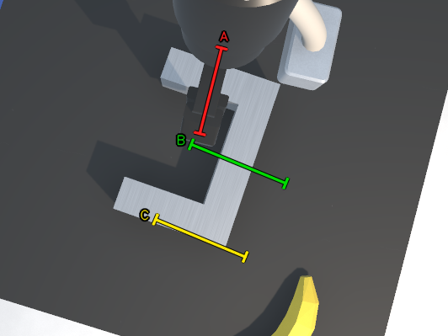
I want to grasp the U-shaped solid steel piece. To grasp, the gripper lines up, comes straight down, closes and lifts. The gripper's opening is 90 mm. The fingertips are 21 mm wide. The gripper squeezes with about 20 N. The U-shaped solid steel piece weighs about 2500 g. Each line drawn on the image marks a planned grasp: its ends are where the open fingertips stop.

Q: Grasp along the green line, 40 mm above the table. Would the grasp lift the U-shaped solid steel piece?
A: No.
